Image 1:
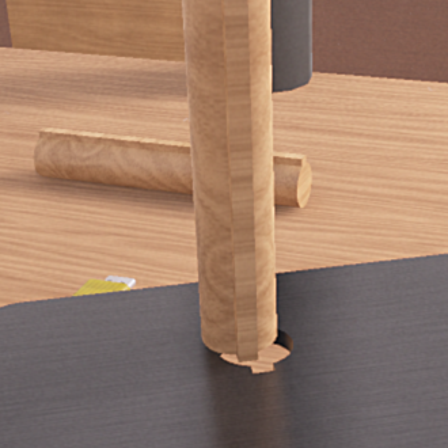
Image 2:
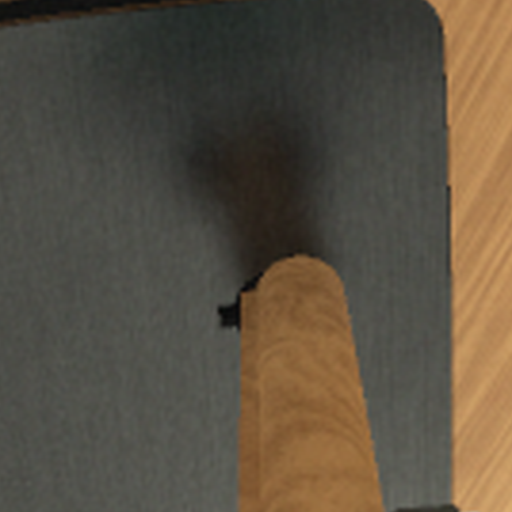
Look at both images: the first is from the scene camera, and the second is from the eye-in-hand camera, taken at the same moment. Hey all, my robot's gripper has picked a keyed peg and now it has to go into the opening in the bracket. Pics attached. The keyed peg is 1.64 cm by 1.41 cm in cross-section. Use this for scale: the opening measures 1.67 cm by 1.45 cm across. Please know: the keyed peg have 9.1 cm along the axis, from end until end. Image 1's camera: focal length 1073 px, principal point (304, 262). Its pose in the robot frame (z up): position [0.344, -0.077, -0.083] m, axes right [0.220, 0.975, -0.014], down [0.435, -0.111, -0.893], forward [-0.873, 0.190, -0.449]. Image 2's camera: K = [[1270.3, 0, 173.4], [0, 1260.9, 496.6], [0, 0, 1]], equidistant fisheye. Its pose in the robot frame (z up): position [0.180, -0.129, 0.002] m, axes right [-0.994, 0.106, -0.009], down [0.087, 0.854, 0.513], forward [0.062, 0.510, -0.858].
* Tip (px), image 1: (239, 334)
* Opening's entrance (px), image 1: (255, 345)
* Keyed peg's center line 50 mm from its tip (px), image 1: (229, 82)
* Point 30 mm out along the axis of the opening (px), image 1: (249, 197)
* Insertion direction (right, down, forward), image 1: [0.01, 0.89, 0.45]
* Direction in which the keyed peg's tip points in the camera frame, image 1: [0.00, 0.87, 0.49]
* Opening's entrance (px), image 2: (277, 311)
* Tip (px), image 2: (300, 297)
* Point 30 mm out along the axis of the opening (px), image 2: (291, 393)
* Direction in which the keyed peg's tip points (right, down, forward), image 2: [0.05, -0.52, 0.85]
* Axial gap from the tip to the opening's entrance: 0.5 mm
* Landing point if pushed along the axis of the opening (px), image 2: (300, 296)
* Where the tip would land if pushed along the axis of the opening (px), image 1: (239, 336)

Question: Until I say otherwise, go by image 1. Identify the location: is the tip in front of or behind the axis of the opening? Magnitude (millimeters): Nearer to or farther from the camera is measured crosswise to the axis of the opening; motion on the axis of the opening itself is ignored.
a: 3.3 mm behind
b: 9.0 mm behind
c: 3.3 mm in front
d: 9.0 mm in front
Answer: a

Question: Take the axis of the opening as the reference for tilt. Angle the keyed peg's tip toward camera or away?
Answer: toward

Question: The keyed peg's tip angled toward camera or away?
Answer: away

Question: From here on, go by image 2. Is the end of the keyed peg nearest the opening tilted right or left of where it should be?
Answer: right

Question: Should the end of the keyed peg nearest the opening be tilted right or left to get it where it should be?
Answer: left

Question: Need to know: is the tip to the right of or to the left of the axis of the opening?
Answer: Right

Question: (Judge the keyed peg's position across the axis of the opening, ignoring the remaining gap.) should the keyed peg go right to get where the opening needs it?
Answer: no
